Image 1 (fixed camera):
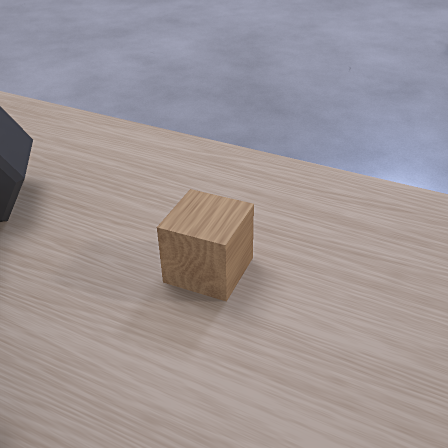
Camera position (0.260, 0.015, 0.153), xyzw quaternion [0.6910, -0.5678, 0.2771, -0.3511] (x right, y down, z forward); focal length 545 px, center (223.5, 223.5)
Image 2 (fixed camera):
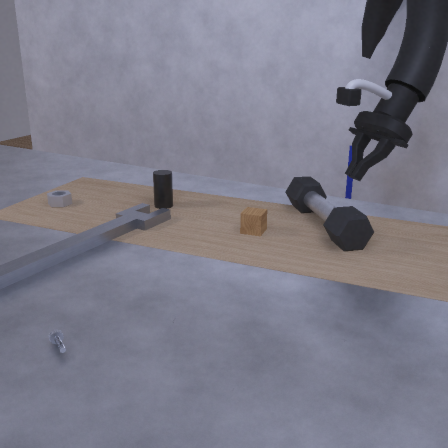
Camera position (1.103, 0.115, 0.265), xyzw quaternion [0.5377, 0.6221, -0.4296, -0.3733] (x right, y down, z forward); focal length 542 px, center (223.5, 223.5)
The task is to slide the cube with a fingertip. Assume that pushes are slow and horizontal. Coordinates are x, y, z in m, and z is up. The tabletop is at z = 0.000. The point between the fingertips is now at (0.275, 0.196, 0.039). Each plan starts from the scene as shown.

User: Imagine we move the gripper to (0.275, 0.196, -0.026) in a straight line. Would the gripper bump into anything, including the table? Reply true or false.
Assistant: true

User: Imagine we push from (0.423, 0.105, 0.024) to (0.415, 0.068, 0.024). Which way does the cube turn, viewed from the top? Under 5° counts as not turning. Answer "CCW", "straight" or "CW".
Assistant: CCW

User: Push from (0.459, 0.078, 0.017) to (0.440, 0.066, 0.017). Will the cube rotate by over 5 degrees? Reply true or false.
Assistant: false

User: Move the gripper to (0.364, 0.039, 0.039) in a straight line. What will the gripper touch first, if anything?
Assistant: The dumbbell

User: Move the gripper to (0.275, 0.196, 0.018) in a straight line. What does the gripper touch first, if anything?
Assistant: Nothing

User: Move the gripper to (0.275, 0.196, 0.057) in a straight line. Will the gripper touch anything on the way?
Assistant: No.
